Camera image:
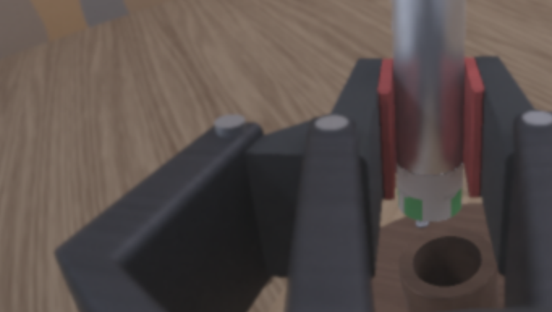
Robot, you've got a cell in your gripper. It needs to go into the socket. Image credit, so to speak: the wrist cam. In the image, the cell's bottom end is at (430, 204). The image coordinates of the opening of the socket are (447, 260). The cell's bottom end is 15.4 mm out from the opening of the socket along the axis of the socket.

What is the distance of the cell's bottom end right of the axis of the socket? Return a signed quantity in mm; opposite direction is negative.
-2
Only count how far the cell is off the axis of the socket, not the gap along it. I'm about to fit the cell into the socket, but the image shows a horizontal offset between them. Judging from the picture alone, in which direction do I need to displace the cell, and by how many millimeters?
Right, 2 mm.
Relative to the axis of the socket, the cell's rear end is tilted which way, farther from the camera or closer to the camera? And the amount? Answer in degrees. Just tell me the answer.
8° farther
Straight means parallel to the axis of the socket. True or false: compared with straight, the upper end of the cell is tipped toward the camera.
False
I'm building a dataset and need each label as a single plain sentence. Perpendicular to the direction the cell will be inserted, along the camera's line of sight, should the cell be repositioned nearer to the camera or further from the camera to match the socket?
It should be repositioned nearer to the camera.
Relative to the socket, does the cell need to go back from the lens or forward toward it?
Forward toward the lens, 4 mm.
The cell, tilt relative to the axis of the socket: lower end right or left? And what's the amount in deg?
7° left
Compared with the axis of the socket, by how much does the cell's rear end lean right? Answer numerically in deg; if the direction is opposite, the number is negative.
7
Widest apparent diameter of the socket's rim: 70 px
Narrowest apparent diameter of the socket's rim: 50 px
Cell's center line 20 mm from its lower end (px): (429, 125)
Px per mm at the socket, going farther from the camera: 3.1
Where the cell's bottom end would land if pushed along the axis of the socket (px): (437, 250)
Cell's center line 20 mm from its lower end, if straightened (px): (419, 133)
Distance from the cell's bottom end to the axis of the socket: 4 mm
